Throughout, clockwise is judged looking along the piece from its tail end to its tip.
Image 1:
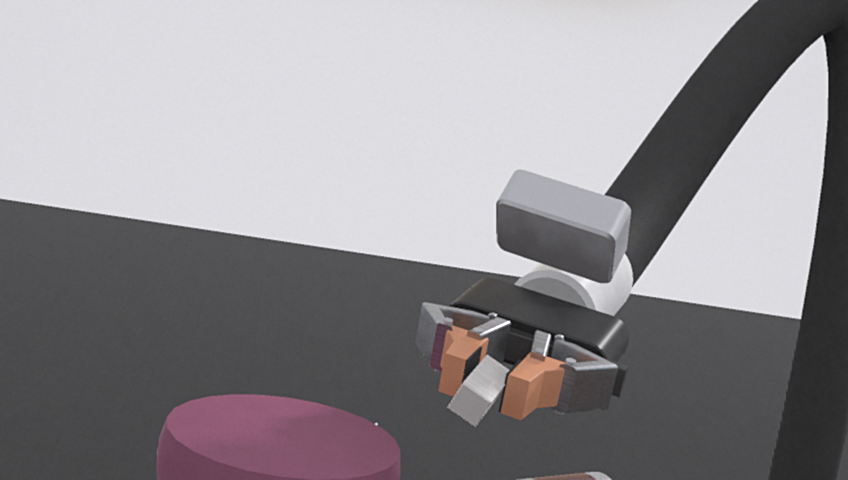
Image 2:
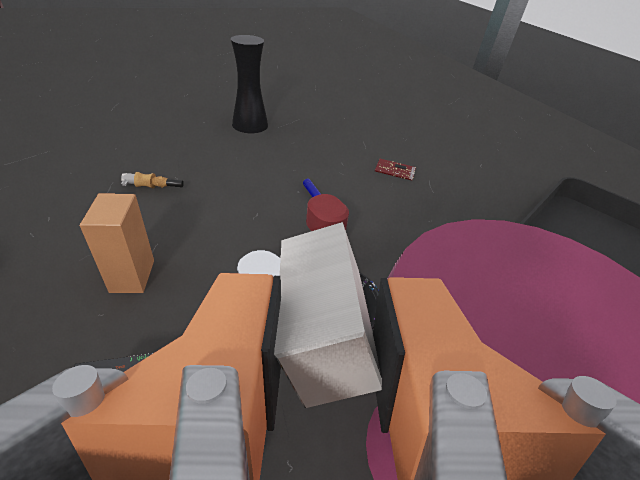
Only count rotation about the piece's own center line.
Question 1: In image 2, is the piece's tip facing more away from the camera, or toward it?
Away

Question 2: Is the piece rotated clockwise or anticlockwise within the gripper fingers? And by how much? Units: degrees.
Anticlockwise, 19 degrees
